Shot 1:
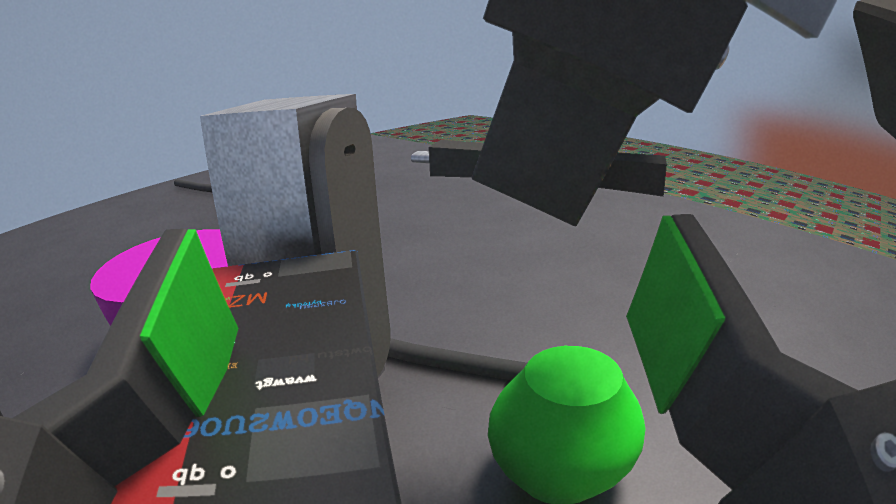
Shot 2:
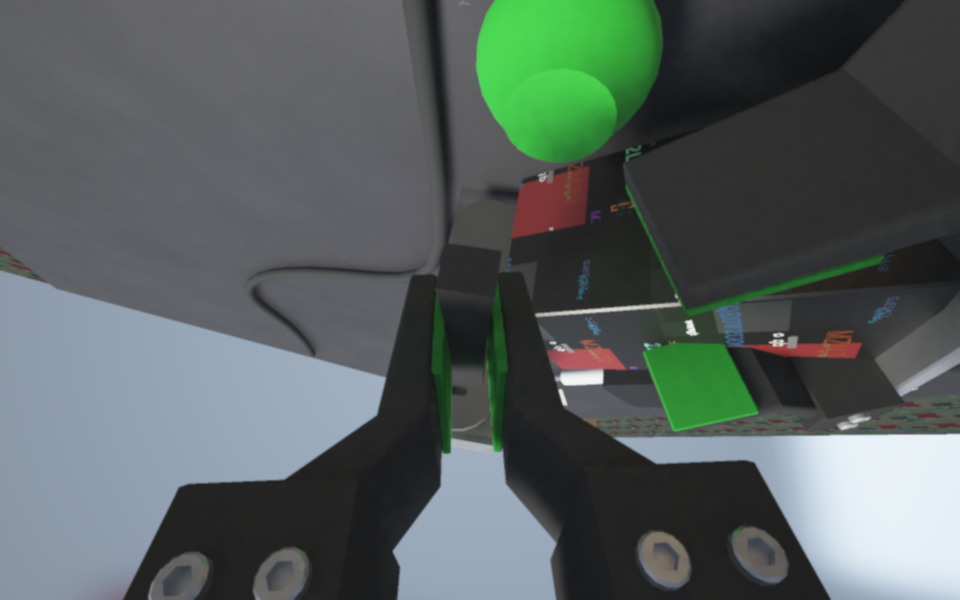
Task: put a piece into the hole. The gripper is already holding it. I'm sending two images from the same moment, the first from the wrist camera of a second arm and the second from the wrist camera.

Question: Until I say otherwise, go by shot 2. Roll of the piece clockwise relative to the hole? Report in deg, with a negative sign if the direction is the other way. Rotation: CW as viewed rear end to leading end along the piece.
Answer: -1
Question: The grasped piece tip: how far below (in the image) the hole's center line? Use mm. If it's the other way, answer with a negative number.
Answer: 0
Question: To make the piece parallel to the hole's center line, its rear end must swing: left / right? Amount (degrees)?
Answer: left, 1 degree
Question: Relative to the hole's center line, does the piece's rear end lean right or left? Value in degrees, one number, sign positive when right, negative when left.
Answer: 1
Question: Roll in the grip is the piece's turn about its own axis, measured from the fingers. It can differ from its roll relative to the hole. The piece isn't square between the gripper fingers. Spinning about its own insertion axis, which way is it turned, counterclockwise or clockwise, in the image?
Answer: clockwise
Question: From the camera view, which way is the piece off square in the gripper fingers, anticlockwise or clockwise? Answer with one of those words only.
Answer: clockwise
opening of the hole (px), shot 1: (349, 150)
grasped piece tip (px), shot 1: (415, 156)
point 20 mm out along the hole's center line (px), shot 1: (424, 152)
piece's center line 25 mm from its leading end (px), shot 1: (525, 163)
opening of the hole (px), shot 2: (457, 390)
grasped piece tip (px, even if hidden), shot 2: (468, 375)
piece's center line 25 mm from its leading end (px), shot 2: (468, 343)
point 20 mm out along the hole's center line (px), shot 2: (454, 373)
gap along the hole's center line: 19 mm
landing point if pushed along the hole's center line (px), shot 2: (469, 391)
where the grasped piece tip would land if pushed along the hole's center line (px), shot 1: (342, 154)
